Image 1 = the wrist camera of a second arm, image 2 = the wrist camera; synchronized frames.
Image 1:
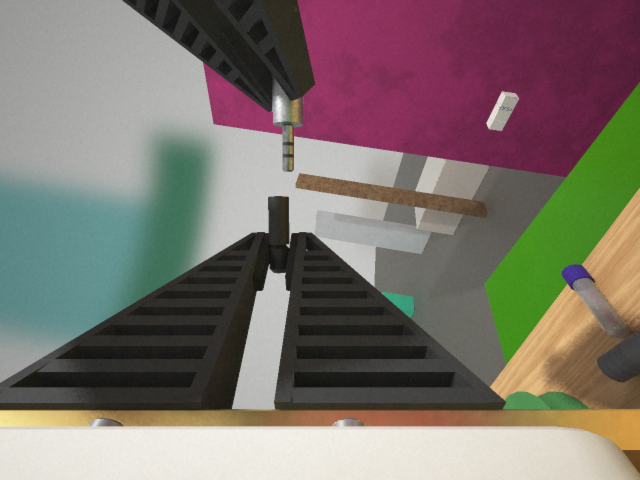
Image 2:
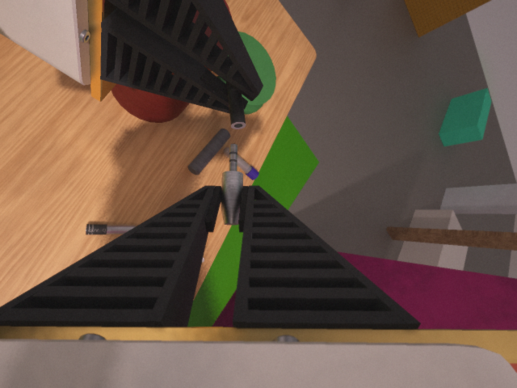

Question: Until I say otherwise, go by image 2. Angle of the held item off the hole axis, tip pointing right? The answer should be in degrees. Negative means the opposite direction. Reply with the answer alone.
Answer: 8
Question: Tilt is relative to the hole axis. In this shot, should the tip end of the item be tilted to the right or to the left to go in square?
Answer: It should be tilted to the left.
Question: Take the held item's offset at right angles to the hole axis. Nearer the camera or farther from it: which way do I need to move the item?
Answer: Nearer the camera.
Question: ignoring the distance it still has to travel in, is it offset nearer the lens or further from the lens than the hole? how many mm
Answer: further from the lens, 2.1 mm
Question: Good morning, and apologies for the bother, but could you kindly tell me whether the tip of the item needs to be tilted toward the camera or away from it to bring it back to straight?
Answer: Toward
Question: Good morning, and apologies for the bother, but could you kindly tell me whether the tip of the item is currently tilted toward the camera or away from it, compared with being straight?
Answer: Away
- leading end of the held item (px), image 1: [288, 171]
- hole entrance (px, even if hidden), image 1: [278, 197]
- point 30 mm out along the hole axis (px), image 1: [276, 101]
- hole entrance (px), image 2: [238, 125]
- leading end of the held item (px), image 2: [233, 144]
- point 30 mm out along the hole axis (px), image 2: [246, 191]
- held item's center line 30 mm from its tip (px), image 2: [231, 210]
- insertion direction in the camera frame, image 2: [-0.13, -0.97, 0.20]
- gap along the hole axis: 7.7 mm
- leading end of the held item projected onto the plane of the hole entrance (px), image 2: [231, 128]
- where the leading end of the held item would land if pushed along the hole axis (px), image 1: [288, 196]
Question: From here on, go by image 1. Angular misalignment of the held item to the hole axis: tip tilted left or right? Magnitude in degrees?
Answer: left, 1°
